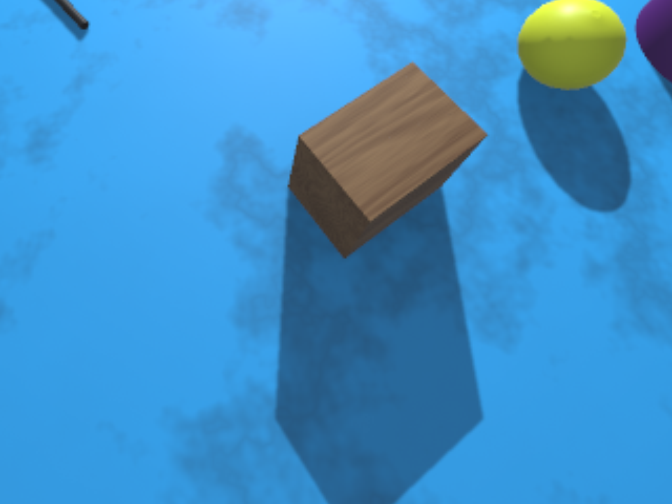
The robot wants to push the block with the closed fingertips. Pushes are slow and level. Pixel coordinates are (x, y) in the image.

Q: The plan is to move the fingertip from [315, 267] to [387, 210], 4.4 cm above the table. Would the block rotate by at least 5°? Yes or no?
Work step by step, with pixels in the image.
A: In the image, it goes mostly right.
The center of mass is at [377, 163]. Projected to the push's height, it's at [385, 149].
The push's line passes below the center of mass.
Pushing right, below the center of mass, turns it counterclockwise.
Answer: Yes
